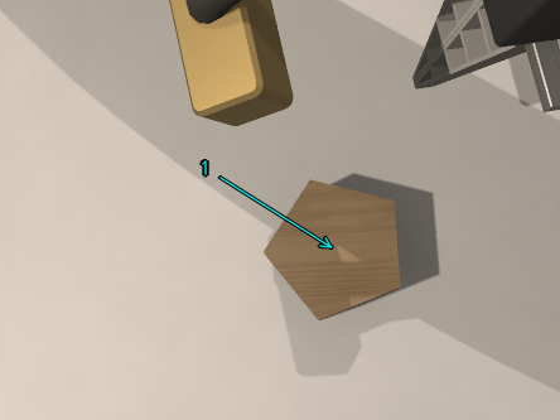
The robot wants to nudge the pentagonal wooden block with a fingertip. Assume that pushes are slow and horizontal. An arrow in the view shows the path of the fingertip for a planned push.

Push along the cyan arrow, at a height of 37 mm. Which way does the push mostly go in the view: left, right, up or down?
right

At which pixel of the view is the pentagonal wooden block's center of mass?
(338, 250)

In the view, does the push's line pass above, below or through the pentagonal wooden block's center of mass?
Through it

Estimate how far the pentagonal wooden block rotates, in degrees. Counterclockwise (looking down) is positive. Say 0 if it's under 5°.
0
